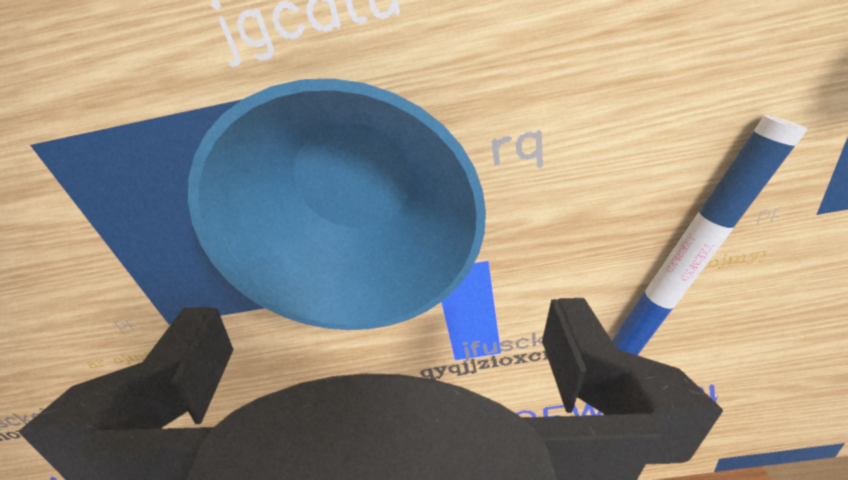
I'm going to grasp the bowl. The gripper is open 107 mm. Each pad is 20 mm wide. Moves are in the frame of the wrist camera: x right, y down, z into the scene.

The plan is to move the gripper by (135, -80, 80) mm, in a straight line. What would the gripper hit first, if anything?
The bowl

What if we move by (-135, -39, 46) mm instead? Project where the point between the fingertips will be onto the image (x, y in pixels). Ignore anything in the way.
(92, 217)

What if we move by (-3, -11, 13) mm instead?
(383, 288)

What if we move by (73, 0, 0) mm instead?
(606, 324)

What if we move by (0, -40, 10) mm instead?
(389, 207)

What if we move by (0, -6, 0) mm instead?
(387, 306)

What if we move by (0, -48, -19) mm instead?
(381, 170)

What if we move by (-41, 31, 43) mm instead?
(302, 375)

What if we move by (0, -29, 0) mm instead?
(387, 239)
